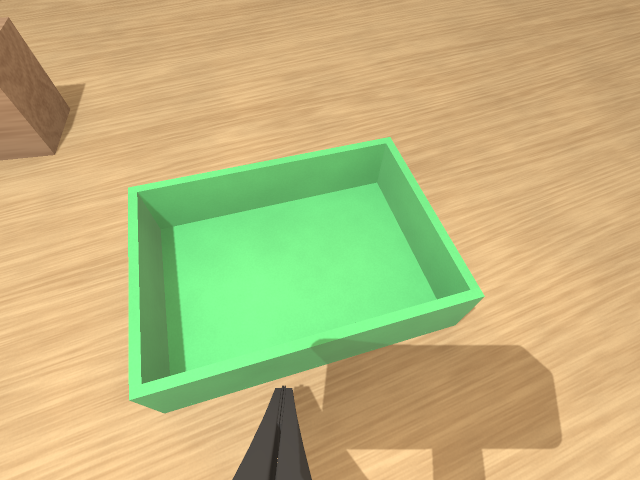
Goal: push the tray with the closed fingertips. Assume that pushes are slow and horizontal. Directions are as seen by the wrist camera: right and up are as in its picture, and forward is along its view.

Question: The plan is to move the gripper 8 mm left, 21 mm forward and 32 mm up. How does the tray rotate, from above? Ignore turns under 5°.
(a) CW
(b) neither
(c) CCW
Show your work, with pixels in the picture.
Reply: The push goes from [284, 400] to [270, 301].
In the picture, it goes mostly up.
The center of mass is at [293, 262]. Projected to the push's height, it's at [292, 253].
The push's line passes left of the center of mass.
Pushing up, left of the center of mass, turns it clockwise.
Answer: a

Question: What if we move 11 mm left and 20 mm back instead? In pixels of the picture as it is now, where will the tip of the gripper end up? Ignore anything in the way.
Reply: [240, 429]

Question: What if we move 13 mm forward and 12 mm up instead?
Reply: [287, 354]

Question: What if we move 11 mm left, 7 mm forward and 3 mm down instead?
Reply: [258, 399]

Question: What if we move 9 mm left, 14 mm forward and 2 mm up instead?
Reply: [266, 380]

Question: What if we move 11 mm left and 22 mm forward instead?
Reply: [263, 376]
